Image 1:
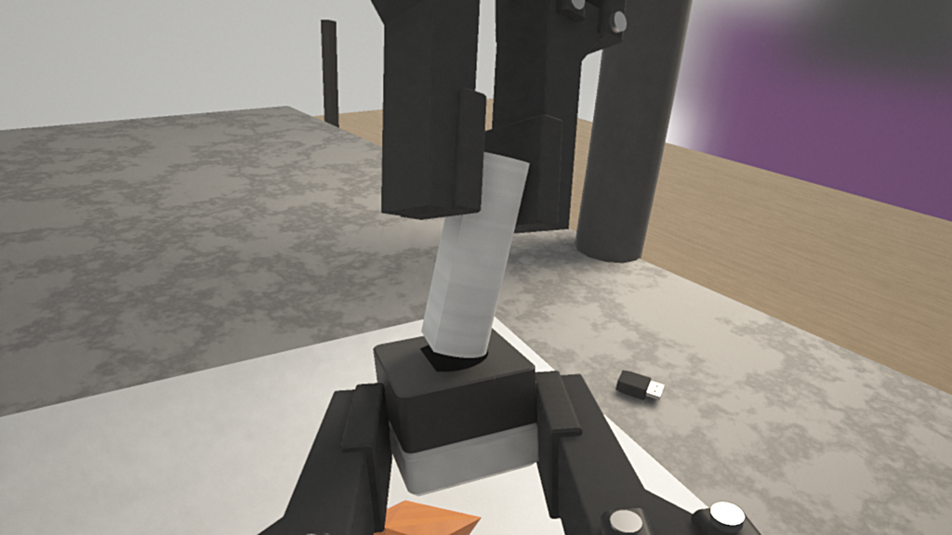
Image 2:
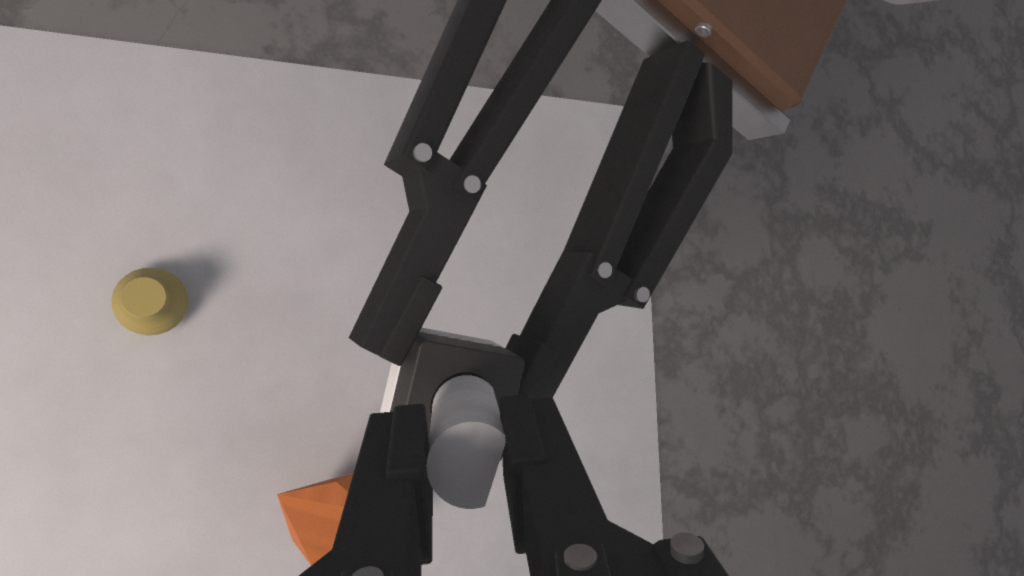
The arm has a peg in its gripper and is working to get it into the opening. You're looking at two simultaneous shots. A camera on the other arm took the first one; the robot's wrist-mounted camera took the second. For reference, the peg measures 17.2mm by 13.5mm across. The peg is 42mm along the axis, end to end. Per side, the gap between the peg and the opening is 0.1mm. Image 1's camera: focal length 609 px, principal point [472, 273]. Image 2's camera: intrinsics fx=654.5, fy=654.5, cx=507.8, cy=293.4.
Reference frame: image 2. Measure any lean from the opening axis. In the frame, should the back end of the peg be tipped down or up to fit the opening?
down
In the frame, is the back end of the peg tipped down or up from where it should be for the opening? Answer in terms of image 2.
up
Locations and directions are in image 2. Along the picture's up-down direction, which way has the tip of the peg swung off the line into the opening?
Downward
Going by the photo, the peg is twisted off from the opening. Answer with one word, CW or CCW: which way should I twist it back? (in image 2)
CCW
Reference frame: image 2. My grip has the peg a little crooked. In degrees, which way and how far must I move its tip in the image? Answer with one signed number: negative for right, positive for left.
17°
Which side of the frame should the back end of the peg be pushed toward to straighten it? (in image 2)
Right
